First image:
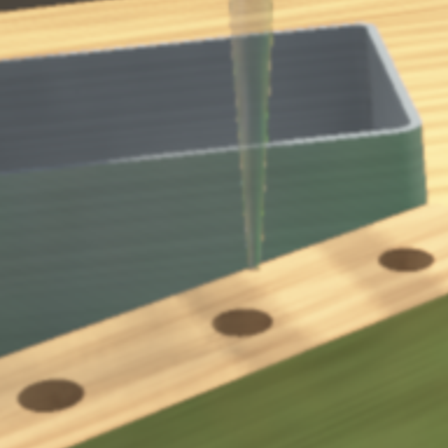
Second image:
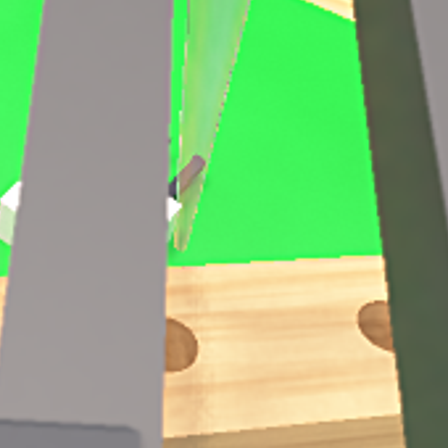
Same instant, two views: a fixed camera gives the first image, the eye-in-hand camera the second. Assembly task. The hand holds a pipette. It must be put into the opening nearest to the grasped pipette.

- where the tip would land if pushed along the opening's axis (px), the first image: (257, 339)
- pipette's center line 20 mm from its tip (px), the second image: (199, 126)
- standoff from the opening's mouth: 9.7 mm
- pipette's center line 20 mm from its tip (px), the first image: (252, 109)
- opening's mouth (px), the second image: (163, 343)

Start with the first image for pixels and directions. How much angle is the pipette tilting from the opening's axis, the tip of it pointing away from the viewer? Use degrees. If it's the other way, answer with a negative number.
-12

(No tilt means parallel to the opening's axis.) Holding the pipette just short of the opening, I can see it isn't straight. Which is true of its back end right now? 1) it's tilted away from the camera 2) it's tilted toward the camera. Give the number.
1

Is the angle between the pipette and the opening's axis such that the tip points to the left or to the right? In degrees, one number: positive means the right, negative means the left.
-1

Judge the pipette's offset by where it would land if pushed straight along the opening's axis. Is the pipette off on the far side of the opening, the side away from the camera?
No
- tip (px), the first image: (254, 269)
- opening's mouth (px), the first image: (242, 322)
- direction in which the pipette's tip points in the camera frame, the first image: [0.00, 0.99, 0.16]
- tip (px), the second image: (180, 245)
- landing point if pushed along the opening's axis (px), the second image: (164, 309)
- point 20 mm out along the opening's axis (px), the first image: (236, 178)

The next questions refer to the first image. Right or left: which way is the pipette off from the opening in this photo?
It's off to the right.

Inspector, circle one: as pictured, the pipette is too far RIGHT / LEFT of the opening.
Right
